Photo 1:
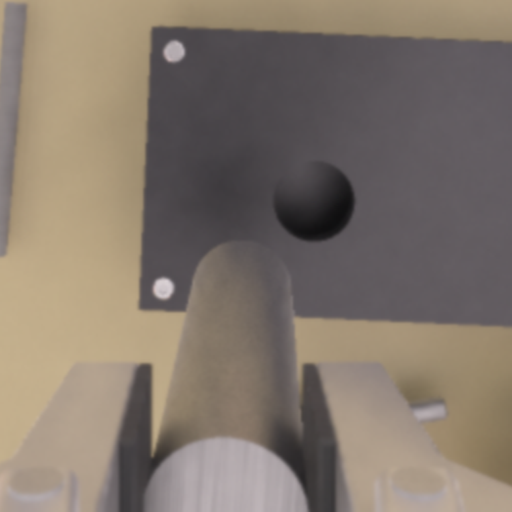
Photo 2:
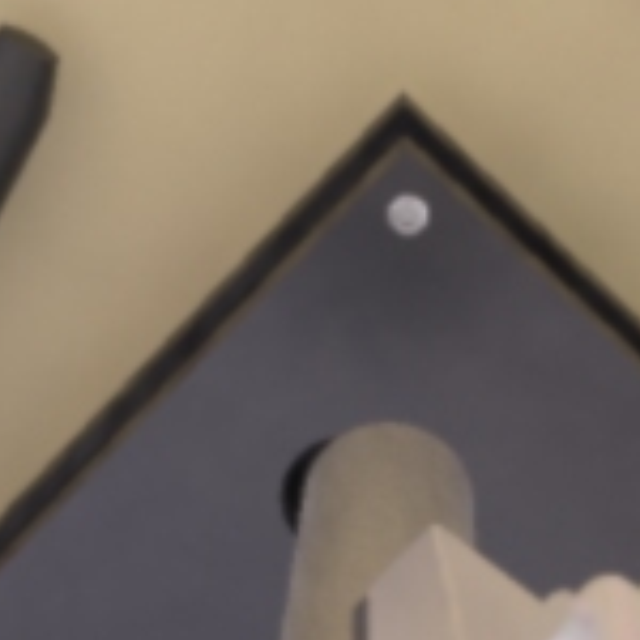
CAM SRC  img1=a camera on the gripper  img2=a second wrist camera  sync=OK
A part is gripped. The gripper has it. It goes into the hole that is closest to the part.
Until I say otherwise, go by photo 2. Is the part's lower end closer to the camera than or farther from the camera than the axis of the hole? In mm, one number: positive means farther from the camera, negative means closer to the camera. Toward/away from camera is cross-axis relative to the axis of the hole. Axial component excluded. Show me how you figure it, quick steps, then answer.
Photo 2: leading end at [388, 502], hole at [351, 498]
Photo 1: leading end at [242, 288], hole at [314, 201]
Let g be the gap along the axis, d the offset away from photo 2's camera, and s the offset to the right in photo 2
s ≈ 4.5 mm
In photo 2 it looks 0.3 mm out along the axis: 0.45 g + 0.89 d - 0.02 s = 0.3
In photo 1 it looks -18.9 mm across the axis (right is positive): 0.97 d - 0.25 s = -18.9
Solving: g = 37.1 mm, d = -18.3 mm
=> -18.3
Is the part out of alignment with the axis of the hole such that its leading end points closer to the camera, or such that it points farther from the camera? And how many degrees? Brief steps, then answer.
Leading end at [388, 502]
10 mm back along its center line: [386, 538]
If it were straight, that would be at [389, 546]
The difference has a component of 7.3 px closer to the camera
At about 8.52 px/mm, that's 7.3 / 8.52 = 0.9 mm
Its rear end leans asin(0.9 / 10) = 5° that way, so its leading end points farther from the camera
=> farther, 5 degrees
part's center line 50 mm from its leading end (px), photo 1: [230, 438]
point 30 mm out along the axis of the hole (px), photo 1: [329, 233]
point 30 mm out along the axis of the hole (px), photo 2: [349, 615]
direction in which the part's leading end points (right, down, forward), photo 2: [-0.04, -0.42, 0.90]
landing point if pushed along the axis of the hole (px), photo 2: [385, 368]
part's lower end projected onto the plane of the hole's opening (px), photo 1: [239, 238]
